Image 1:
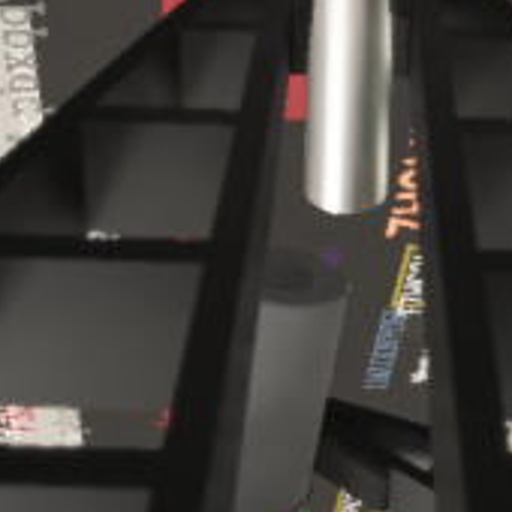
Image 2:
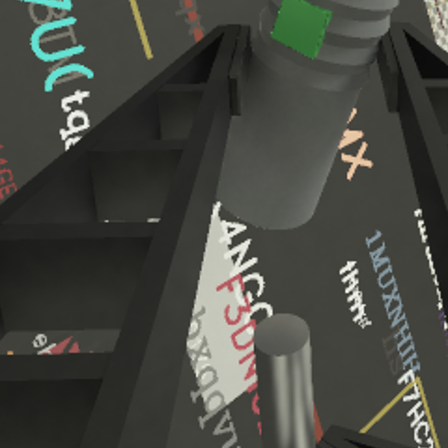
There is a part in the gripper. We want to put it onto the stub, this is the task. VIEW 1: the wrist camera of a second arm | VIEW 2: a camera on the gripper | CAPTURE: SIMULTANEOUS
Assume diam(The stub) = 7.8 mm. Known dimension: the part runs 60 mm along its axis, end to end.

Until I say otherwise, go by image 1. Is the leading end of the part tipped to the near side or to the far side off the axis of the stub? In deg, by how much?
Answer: far side, 17°

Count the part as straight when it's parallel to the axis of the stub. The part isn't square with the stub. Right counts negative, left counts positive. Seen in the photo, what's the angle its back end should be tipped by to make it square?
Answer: -10°

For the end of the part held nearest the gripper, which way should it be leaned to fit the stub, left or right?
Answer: right

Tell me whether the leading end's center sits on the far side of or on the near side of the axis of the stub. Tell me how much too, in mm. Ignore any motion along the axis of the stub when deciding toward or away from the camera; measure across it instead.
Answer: far side, 7.5 mm

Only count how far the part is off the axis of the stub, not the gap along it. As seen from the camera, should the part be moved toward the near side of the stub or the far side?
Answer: near
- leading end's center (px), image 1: (278, 272)
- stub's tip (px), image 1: (345, 187)
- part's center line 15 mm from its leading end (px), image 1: (251, 407)
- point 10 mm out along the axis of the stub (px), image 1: (342, 273)
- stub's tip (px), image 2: (281, 334)
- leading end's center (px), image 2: (263, 194)
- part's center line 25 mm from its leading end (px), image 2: (316, 42)
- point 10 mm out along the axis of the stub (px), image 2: (277, 275)
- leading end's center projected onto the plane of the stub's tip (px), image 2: (270, 285)
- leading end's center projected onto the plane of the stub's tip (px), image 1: (279, 142)
